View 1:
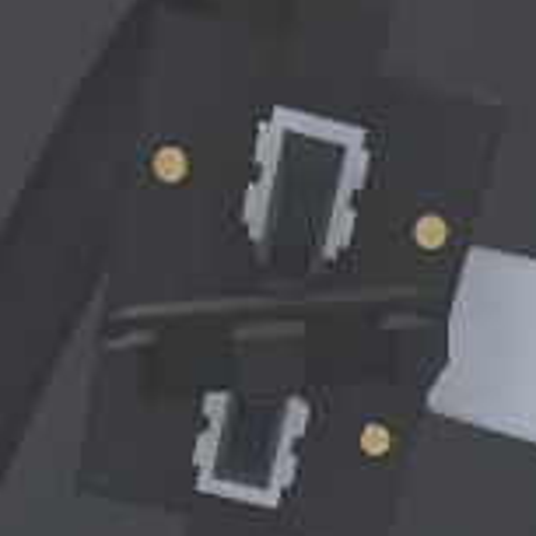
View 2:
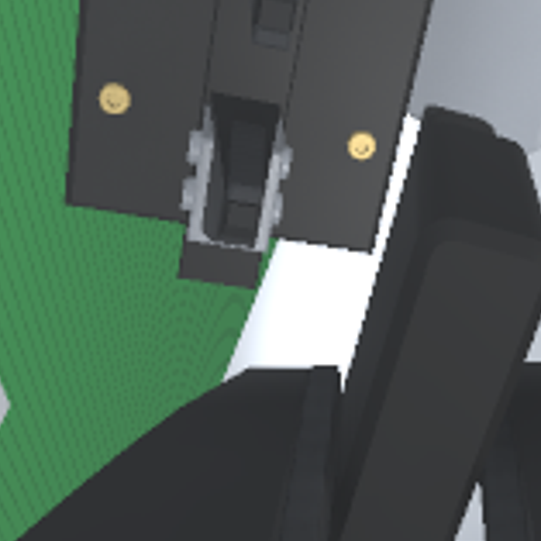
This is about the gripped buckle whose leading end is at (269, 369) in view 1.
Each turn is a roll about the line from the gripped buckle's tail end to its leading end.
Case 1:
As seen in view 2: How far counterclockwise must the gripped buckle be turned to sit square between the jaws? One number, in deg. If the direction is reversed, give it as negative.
17
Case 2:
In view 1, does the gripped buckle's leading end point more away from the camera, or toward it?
toward
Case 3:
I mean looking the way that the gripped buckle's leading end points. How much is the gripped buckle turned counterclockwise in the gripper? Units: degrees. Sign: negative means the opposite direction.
-17
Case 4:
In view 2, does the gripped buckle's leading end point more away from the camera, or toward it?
away
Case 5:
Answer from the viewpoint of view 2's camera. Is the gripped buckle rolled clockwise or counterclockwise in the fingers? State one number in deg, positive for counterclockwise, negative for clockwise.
-17
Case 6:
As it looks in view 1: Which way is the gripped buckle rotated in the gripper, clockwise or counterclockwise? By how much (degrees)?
counterclockwise, 17 deg
